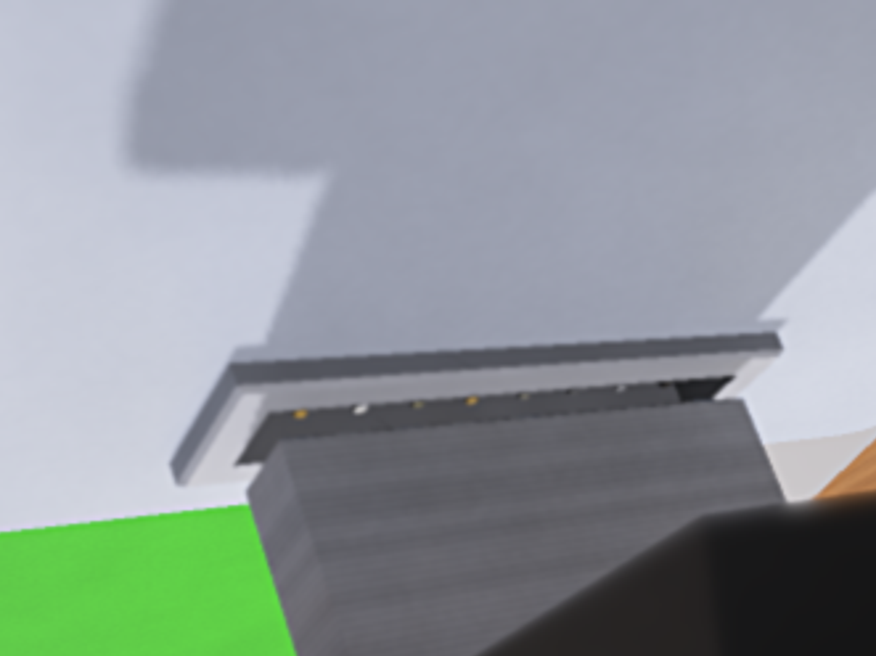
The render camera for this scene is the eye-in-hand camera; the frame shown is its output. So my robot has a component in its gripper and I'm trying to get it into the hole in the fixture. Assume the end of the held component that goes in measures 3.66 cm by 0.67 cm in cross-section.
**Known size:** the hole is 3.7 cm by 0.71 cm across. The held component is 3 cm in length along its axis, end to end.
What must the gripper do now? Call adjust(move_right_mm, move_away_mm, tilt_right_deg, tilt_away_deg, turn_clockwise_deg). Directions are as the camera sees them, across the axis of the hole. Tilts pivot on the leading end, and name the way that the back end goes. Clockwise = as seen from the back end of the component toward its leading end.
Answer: adjust(0.0, 0.0, 0, 0, 0)
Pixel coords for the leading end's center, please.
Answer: (513, 437)
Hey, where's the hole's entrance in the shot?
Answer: (506, 417)
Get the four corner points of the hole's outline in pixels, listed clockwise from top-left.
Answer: (268, 411), (738, 375), (688, 421), (232, 466)
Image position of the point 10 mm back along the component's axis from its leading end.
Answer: (562, 568)
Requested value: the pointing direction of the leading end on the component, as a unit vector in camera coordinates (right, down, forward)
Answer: [-0.36, -0.89, 0.28]
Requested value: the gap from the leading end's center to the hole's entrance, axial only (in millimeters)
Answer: 2
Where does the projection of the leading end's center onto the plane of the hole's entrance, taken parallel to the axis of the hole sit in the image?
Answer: (506, 417)
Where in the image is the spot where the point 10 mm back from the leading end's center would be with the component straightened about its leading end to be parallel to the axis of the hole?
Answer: (562, 568)
